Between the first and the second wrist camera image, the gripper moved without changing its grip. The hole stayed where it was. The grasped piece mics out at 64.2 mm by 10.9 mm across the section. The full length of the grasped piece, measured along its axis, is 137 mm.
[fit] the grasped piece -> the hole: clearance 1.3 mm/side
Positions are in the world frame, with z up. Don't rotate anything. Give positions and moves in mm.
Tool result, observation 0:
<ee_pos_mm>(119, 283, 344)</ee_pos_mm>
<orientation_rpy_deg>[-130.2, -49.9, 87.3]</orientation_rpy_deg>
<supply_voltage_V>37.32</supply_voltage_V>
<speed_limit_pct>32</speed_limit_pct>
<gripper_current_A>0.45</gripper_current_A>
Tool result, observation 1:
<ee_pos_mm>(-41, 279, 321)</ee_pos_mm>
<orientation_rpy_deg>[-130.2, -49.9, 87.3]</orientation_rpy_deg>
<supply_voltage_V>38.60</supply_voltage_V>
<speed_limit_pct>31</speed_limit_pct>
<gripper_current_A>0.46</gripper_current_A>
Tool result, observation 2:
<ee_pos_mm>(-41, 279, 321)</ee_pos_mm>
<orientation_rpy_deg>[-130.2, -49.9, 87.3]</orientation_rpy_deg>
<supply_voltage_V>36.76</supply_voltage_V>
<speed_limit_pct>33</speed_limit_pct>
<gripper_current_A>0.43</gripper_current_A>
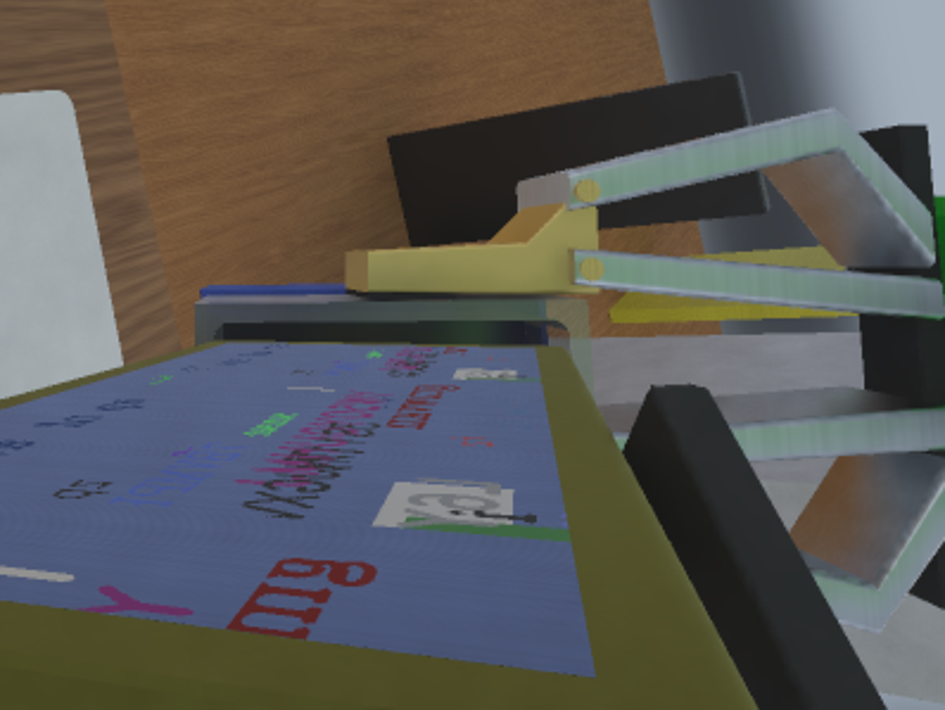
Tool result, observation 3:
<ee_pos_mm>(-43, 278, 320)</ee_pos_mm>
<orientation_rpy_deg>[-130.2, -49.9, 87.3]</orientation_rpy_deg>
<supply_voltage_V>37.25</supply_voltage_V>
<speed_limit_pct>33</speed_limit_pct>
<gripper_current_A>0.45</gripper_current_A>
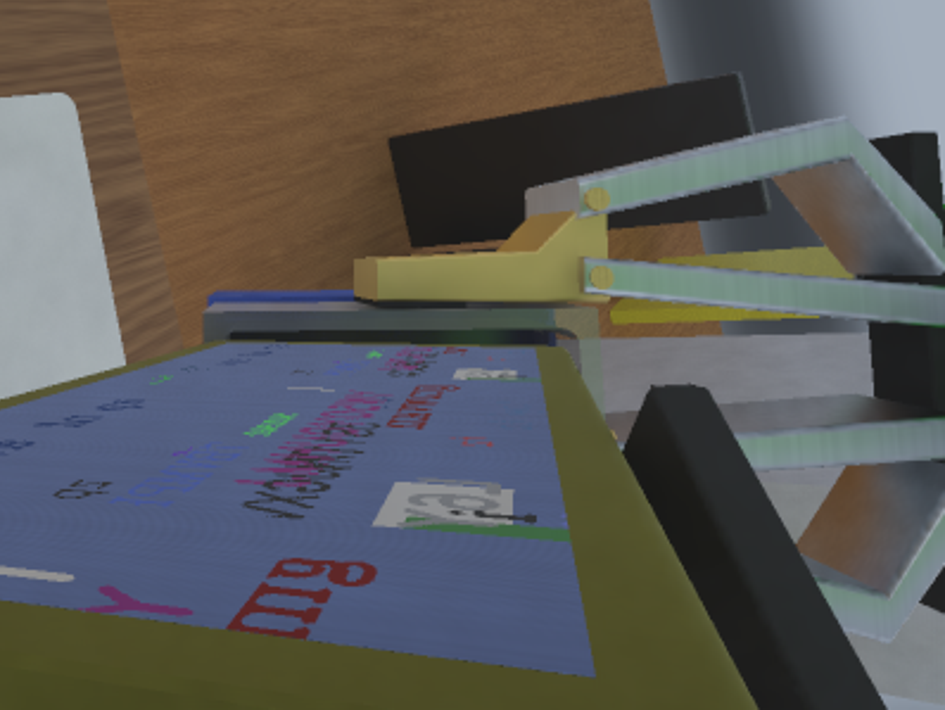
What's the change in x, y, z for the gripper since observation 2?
(-2, -1, -1)

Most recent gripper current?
0.45 A
